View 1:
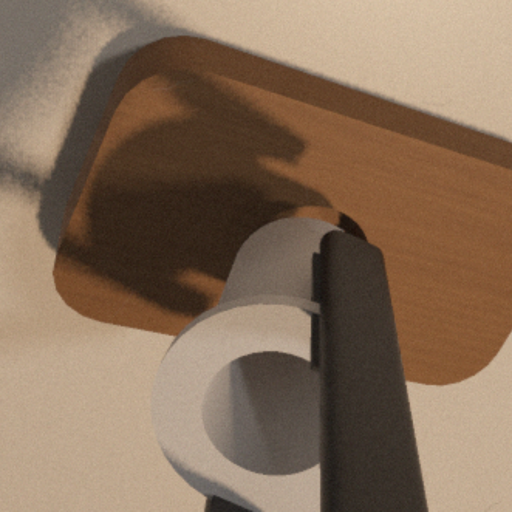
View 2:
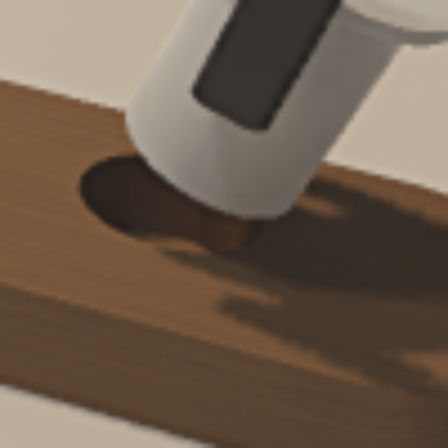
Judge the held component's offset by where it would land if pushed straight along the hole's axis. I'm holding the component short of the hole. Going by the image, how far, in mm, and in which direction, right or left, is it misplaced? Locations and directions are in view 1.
1.1 mm, left
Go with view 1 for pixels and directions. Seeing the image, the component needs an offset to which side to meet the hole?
The right
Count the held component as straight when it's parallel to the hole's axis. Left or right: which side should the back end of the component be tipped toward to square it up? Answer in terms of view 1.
Right
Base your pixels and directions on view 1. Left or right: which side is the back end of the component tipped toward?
Left
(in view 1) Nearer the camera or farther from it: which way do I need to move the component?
Farther from it.
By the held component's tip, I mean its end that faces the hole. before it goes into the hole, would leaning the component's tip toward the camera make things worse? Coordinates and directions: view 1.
no
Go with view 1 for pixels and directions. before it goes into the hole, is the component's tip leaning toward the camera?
no
